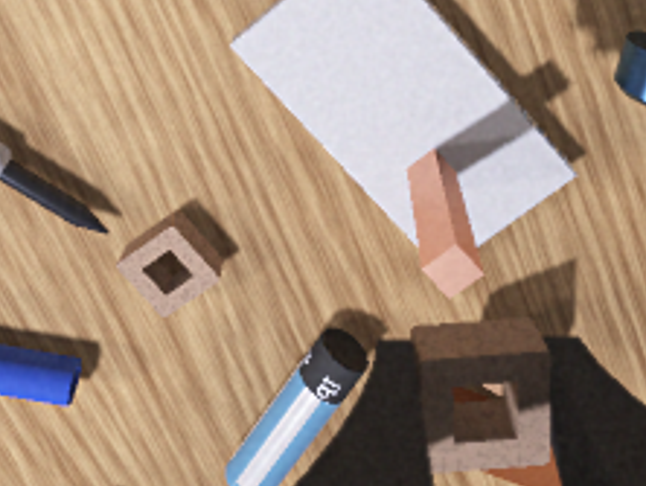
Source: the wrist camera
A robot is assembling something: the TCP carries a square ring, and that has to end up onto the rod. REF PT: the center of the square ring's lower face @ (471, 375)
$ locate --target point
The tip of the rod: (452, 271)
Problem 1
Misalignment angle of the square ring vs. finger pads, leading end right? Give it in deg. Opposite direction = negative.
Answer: -5
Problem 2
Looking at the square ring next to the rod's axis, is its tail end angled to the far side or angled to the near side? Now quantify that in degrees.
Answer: near side, 2 deg
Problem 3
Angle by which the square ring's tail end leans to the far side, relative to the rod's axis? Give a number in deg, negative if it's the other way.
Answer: -2
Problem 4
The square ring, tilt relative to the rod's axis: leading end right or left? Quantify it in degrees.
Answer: left, 6 deg
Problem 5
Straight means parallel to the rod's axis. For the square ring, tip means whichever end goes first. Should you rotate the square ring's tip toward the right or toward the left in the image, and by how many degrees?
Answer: Toward the right, 6°
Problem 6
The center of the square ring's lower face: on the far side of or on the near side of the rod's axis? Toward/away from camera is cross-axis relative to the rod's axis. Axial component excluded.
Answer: near side
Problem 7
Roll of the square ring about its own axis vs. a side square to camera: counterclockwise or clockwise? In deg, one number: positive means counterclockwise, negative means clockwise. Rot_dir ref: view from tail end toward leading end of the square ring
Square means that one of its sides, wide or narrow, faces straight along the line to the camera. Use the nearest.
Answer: -17
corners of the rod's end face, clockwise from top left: (421, 269), (456, 244), (484, 274), (449, 299)
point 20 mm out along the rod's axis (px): (467, 340)
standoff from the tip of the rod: 31.9 mm
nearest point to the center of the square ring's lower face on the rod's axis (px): (478, 390)
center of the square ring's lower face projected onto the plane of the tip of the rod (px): (447, 258)
